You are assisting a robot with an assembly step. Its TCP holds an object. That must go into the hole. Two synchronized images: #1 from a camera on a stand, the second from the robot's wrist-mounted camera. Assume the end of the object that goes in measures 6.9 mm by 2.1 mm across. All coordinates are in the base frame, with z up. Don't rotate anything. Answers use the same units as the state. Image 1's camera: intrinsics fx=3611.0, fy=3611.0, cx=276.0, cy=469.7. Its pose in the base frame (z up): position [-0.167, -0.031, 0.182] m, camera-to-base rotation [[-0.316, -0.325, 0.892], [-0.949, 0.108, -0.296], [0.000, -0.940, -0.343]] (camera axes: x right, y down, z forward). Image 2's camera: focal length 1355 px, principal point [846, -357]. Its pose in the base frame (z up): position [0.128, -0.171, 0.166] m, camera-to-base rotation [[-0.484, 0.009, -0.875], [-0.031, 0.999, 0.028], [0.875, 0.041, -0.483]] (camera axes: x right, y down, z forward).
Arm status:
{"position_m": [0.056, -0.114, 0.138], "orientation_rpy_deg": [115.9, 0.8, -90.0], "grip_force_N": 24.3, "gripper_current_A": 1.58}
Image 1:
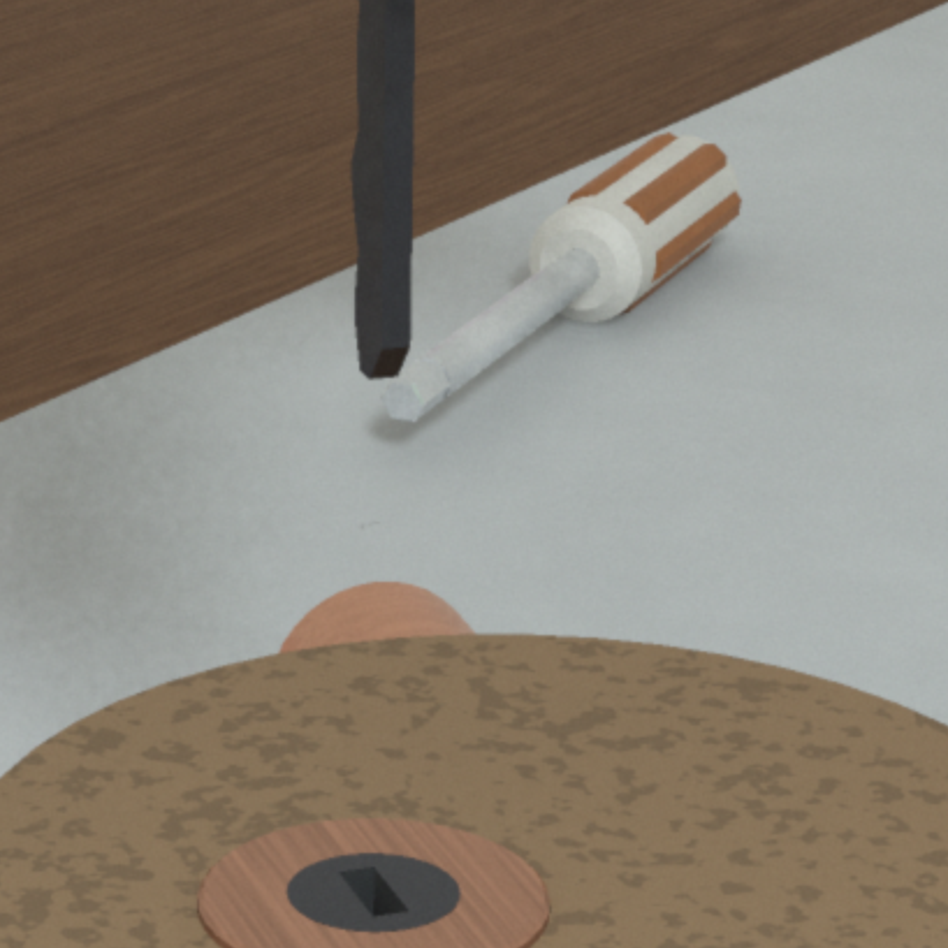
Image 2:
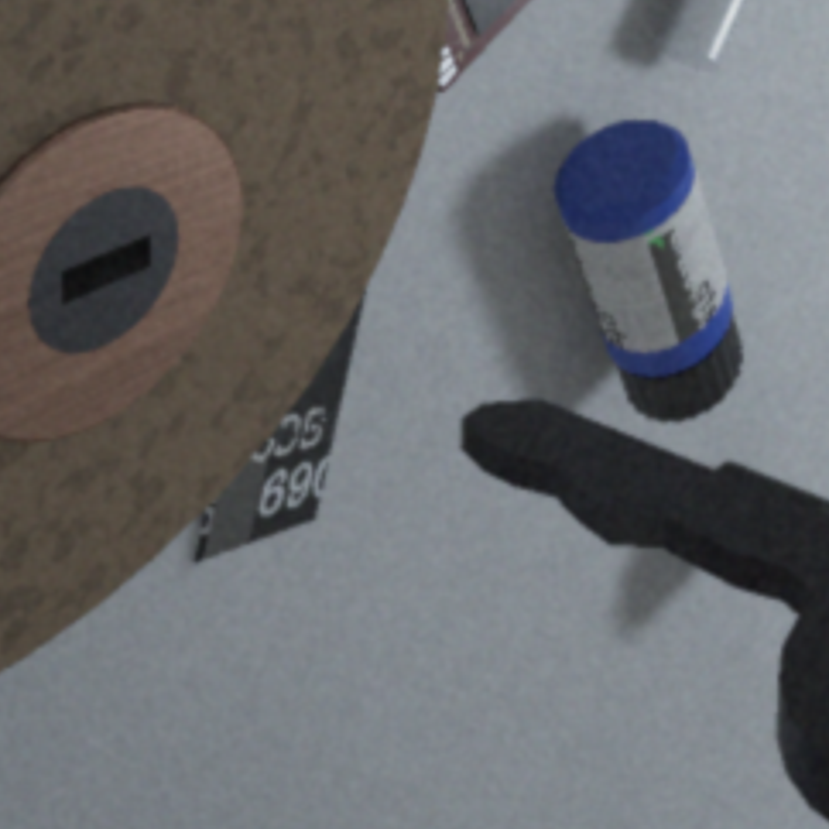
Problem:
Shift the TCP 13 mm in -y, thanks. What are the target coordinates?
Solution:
[0.056, -0.127, 0.138]
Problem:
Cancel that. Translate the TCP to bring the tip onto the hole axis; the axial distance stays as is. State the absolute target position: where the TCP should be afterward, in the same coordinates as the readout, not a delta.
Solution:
[0.056, -0.114, 0.138]
